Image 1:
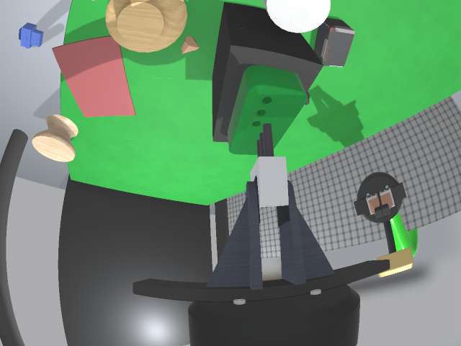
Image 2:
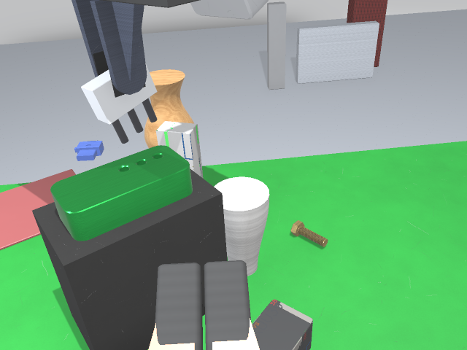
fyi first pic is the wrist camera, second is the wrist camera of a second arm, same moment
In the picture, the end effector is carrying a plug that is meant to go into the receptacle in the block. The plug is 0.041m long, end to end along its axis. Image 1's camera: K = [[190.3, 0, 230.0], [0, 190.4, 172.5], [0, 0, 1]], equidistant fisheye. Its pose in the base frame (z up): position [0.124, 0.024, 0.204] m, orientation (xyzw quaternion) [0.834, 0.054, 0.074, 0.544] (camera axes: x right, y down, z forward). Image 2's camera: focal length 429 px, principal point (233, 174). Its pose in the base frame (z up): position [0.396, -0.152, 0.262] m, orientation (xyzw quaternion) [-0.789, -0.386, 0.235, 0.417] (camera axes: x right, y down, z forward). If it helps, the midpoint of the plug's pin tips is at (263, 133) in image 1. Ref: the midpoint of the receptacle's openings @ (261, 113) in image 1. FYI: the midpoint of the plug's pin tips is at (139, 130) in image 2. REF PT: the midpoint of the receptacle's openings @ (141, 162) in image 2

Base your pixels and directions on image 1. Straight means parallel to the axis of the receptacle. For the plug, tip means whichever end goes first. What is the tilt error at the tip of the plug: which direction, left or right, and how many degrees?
Right, 6°
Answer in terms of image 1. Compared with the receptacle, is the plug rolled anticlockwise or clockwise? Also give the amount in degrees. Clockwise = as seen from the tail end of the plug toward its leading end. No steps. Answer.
10° anticlockwise
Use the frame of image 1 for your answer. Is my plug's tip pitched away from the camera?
No.
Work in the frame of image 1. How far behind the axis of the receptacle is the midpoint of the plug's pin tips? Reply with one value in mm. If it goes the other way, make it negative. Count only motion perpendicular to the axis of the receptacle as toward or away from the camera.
-5.4
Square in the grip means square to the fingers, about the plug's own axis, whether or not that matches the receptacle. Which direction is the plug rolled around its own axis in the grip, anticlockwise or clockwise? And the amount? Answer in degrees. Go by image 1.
0°
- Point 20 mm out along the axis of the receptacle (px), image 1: (266, 138)
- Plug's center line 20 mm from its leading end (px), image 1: (265, 167)
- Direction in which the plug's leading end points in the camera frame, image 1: [-0.01, -0.98, 0.19]
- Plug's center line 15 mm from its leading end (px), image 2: (130, 110)
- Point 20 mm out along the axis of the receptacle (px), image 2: (135, 134)
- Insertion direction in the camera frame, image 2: [0.05, 0.84, 0.54]
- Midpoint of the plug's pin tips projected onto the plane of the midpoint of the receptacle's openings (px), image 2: (144, 157)
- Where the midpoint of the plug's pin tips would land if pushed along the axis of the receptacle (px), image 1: (258, 108)
